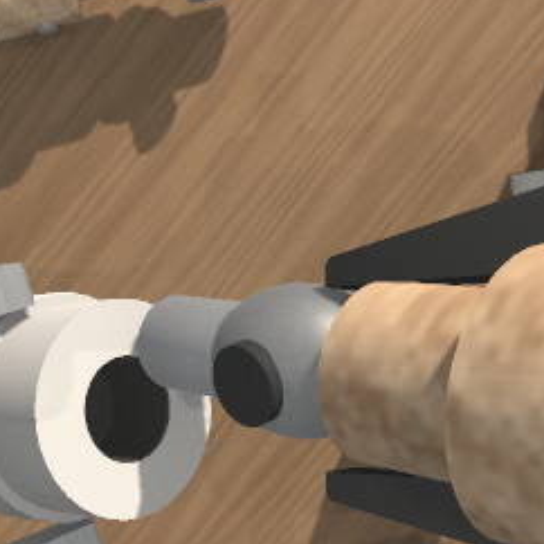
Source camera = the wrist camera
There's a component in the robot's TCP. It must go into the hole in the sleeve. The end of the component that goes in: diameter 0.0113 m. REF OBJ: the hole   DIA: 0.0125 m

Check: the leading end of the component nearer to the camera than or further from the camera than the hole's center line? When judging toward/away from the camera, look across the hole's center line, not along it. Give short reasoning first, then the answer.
Leading end at (172, 341), hole at (128, 409)
Gap along the axis ≈ 1.6 mm
Pushed straight in, it lands at (163, 341)
Its miss has a component of 36.5 px further from the camera
Scale that way ≈ 6.43 px/mm
Offset = 36.5 / 6.43 = 5.7 mm
Final answer: further
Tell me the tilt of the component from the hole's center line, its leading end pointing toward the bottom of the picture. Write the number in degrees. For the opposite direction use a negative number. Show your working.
Leading end at (172, 341)
50 mm back along its center line: (533, 395)
If it were straight, that would be at (534, 322)
The difference has a component of 72.6 px toward the bottom of the picture
At about 11.27 px/mm, that's 72.6 / 11.27 = 6.4 mm
Its back end leans asin(6.4 / 50) = 7° that way, so its leading end points toward the top of the picture
Final answer: -7
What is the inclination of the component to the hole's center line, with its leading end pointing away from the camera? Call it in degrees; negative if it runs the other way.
0
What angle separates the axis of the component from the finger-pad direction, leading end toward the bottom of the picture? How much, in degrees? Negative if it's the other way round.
-7
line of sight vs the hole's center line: 38°
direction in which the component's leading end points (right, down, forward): [-0.66, -0.15, 0.74]
